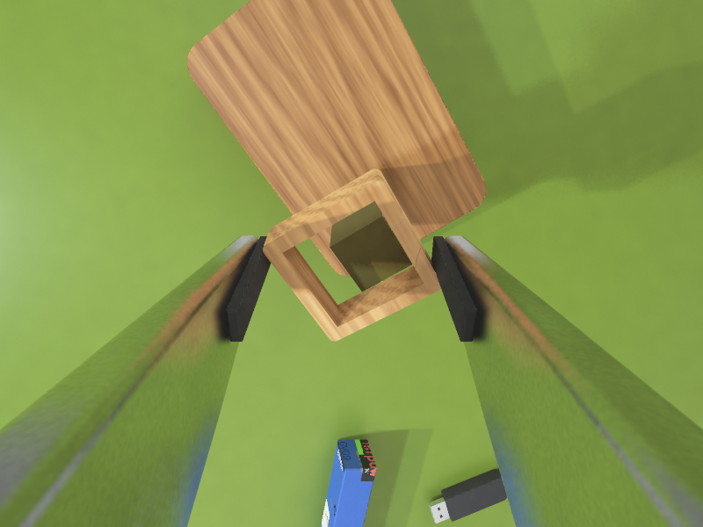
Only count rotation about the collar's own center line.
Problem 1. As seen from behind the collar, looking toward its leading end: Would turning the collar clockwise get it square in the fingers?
Yes
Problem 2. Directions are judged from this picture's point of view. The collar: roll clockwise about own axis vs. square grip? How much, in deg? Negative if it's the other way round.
-31
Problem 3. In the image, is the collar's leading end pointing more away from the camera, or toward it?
Away
